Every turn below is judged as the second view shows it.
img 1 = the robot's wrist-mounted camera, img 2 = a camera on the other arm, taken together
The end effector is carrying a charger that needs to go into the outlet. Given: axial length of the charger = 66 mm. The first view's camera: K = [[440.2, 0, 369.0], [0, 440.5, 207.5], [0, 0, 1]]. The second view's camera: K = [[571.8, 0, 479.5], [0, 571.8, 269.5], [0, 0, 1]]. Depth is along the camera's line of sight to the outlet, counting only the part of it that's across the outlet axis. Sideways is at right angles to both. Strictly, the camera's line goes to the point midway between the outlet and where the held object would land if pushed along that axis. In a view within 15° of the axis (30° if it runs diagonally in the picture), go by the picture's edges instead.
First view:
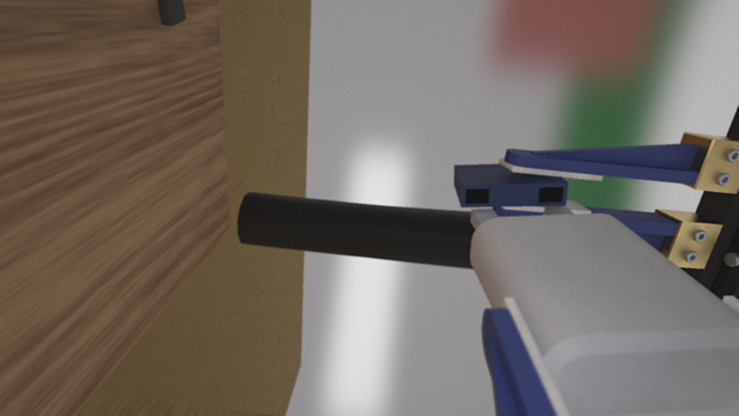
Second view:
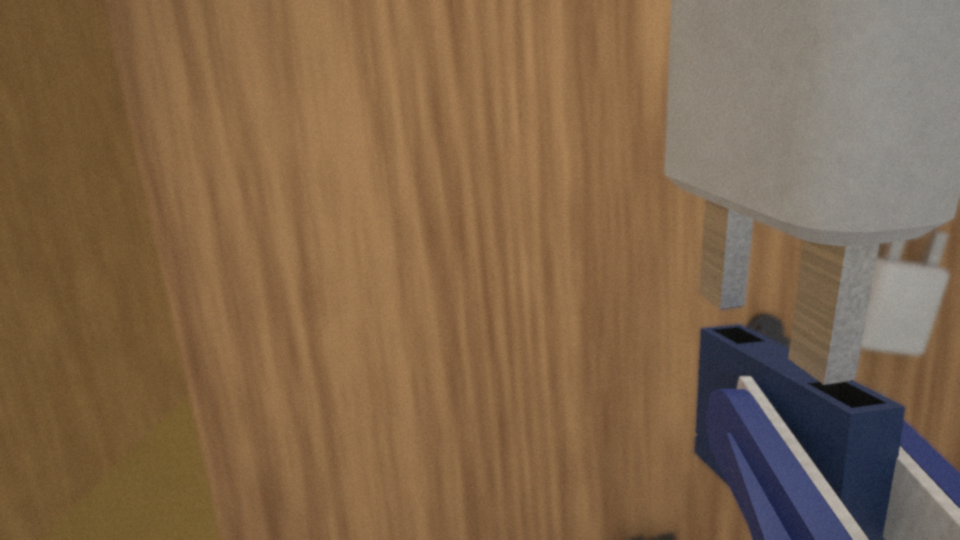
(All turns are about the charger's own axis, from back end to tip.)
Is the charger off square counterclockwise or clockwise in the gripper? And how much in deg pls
0°
